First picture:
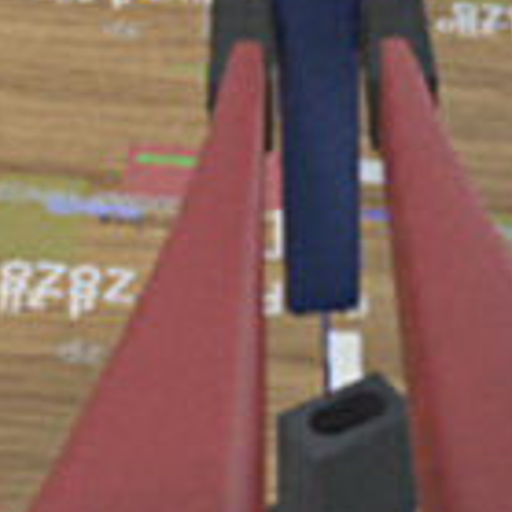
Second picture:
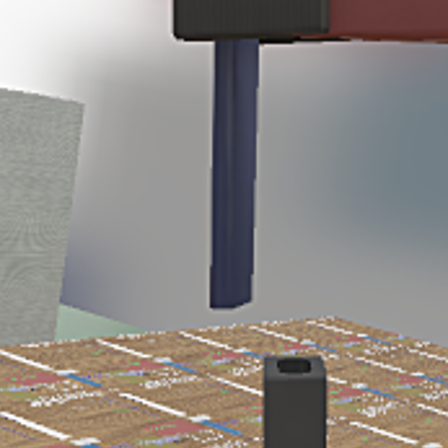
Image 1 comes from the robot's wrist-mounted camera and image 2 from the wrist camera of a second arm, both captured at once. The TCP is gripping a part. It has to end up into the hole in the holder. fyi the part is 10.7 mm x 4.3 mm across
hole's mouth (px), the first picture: [348, 413]
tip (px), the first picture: [322, 303]
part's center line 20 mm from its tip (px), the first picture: [320, 188]
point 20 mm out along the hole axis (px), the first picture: [349, 295]
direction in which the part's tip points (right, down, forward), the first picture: [0.05, 0.86, 0.51]
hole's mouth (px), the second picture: [294, 366]
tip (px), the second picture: [231, 303]
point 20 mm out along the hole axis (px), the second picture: [295, 245]
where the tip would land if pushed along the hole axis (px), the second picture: [231, 362]
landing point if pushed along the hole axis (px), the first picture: [322, 360]
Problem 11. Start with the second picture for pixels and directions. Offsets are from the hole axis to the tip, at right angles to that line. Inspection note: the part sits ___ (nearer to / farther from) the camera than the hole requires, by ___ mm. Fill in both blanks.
Farther from, 2.9 mm
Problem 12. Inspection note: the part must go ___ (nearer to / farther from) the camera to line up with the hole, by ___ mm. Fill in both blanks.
Nearer to, 2.9 mm
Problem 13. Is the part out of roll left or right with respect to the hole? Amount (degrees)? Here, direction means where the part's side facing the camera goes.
26° left
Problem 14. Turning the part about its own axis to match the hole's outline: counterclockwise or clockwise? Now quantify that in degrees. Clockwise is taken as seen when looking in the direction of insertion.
26° counterclockwise
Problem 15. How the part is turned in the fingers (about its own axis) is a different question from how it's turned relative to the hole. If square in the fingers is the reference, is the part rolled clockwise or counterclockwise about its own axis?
counterclockwise
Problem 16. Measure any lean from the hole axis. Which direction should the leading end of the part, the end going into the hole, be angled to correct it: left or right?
right
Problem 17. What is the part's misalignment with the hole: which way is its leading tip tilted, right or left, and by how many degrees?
Left, 2 degrees
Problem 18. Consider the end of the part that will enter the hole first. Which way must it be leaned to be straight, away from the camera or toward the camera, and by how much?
Toward the camera, 2°
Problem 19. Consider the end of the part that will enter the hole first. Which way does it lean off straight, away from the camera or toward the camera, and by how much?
Away from the camera, 2°
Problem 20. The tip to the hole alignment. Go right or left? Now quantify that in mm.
10.6 mm right
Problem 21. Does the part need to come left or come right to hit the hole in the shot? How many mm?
Right, 10.6 mm
